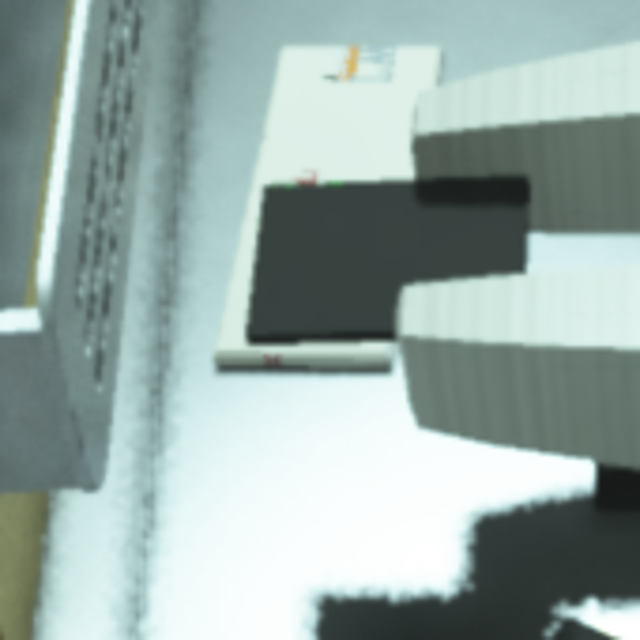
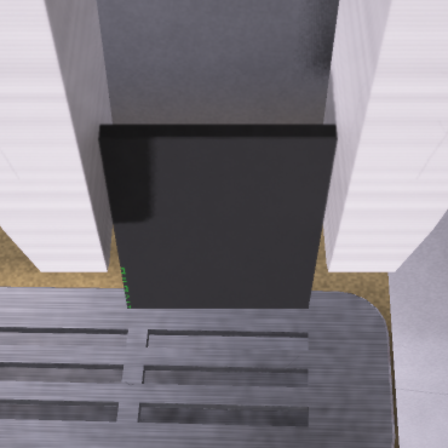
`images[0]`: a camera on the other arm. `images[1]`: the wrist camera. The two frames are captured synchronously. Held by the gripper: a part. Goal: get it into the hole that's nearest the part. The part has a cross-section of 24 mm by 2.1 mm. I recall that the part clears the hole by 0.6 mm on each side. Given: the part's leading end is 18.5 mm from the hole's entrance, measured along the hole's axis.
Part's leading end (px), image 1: [254, 263]
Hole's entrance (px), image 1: [96, 268]
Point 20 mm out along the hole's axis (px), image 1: [266, 256]
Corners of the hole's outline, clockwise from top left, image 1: [102, 184], [107, 205], [89, 355], [84, 335]
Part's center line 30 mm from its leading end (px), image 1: [510, 255]
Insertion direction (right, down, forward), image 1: [-1.00, 0.07, 0.03]
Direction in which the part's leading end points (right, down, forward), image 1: [-1.00, 0.03, 0.08]
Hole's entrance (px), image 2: [224, 376]
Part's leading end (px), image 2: [217, 303]
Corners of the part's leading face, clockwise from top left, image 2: [128, 296], [307, 296], [308, 309], [127, 309]
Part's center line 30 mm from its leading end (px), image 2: [217, 144]
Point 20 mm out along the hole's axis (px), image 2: [217, 304]
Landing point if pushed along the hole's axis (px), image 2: [224, 369]
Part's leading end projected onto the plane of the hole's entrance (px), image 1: [97, 274]

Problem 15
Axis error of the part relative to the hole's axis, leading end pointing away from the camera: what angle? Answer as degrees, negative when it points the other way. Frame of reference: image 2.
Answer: 1

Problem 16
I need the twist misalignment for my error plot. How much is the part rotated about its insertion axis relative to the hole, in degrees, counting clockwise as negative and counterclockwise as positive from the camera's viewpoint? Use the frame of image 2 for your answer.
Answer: 3°

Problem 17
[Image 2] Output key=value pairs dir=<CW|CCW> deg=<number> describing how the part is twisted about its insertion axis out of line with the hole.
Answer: dir=CCW deg=3

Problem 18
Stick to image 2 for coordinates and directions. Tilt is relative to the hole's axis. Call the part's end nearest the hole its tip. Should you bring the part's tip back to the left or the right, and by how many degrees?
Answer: The right, 3°

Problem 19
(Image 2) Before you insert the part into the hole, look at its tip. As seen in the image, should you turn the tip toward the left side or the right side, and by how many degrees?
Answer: The right side, 3 degrees

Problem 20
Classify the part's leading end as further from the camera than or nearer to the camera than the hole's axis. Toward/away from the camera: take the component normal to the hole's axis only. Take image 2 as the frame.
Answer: Further

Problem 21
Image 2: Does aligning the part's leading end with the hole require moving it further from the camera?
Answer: No

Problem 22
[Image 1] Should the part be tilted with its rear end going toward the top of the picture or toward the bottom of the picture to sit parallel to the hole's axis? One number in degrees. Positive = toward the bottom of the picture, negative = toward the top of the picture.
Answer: -2

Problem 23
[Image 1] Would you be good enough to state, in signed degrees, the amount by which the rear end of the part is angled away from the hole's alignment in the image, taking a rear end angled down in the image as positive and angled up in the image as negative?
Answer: +2°

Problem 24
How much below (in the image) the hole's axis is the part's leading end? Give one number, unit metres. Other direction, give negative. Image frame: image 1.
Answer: 0.0008

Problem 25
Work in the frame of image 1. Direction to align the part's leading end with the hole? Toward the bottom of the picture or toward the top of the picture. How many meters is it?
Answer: Up, 0.0008 m
